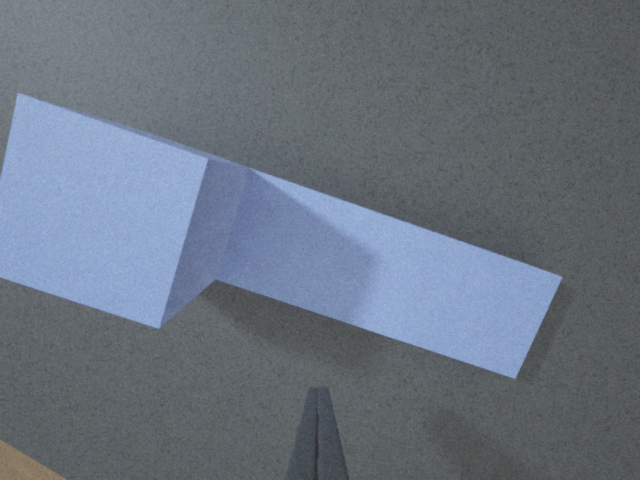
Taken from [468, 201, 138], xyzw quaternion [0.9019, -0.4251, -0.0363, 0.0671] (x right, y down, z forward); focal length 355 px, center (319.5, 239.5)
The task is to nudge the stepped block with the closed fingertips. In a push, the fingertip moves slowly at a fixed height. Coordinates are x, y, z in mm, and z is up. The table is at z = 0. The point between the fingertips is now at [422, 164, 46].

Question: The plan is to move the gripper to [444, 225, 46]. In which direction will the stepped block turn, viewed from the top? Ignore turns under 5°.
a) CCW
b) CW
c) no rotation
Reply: c

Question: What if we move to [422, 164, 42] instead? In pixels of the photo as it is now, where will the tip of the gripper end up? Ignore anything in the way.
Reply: [318, 392]

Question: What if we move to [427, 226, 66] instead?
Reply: [108, 265]

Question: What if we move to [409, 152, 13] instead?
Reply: [323, 389]

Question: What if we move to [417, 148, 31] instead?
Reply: [348, 412]

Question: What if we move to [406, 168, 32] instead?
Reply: [279, 401]

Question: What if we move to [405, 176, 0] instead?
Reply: [272, 346]
